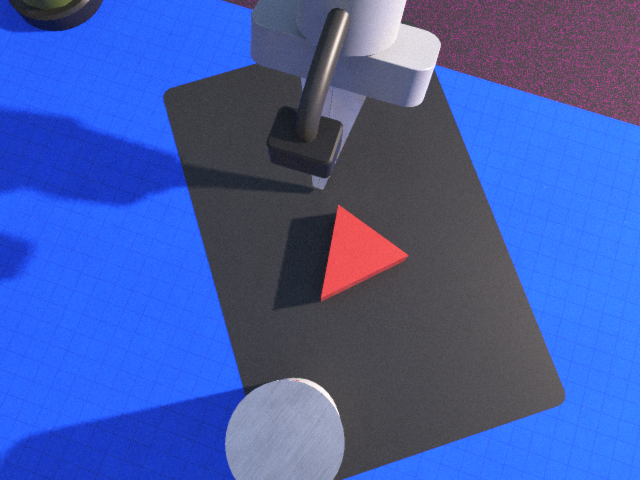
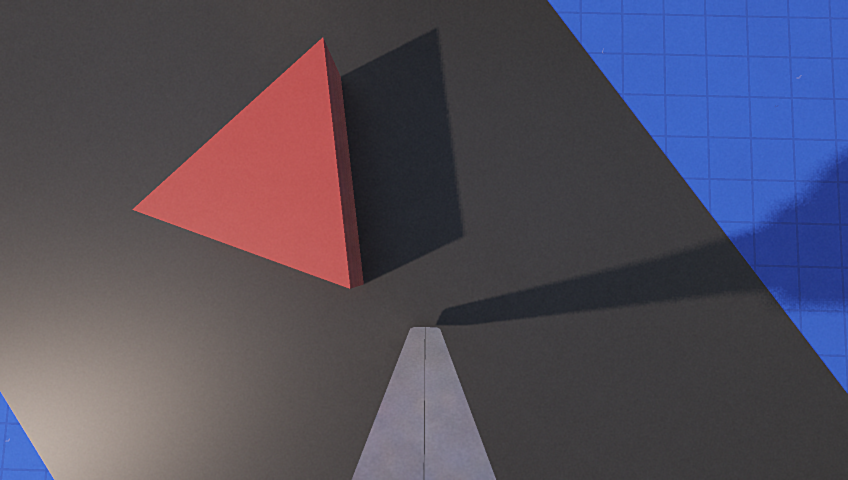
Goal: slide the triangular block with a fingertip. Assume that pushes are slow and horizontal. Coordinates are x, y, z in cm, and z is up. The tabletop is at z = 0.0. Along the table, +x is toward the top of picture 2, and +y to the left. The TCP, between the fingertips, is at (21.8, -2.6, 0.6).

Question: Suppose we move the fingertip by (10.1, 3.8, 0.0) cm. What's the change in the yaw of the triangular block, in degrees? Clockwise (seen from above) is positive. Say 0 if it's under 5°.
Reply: -10

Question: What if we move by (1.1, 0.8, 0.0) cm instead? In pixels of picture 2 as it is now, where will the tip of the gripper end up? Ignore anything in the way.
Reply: (402, 299)

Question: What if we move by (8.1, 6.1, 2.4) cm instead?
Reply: (223, 74)

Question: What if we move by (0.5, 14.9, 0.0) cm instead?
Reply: (4, 318)
